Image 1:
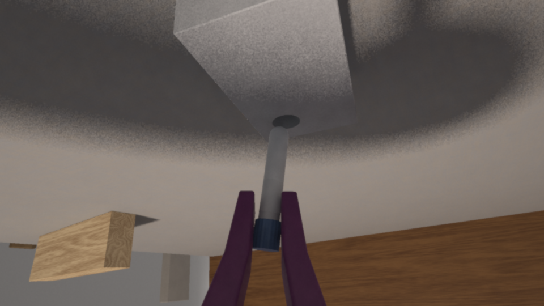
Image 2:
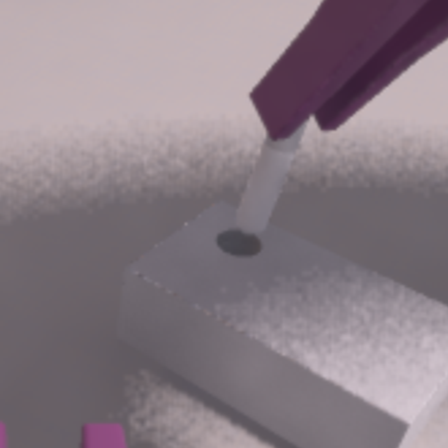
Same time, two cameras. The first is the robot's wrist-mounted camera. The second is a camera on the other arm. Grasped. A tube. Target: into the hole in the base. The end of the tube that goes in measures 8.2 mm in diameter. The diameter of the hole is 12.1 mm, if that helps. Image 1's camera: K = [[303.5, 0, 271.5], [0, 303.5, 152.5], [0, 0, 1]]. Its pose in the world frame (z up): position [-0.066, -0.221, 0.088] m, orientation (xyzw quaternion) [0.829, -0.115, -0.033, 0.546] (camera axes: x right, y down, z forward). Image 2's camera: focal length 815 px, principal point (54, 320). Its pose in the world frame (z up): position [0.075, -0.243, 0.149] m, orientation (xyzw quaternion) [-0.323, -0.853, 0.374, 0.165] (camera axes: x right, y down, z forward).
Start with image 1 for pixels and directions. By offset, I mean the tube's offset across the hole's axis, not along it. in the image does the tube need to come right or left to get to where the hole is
right
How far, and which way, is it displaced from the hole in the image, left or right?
2.8 mm left
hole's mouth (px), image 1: (286, 122)
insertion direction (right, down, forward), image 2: [-0.04, 0.75, 0.67]
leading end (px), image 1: (280, 127)
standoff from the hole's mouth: 1.9 mm
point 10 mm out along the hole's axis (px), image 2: (246, 211)
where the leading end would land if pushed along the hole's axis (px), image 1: (279, 123)
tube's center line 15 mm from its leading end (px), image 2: (266, 181)
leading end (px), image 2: (246, 232)
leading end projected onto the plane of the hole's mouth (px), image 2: (244, 238)
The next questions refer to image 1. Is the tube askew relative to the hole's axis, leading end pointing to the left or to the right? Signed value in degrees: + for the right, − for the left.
+11
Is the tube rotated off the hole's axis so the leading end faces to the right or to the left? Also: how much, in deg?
right, 11°
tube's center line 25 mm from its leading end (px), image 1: (273, 182)
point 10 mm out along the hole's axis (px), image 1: (288, 143)
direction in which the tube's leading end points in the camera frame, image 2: [-0.20, 0.79, 0.57]
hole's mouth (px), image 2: (239, 243)
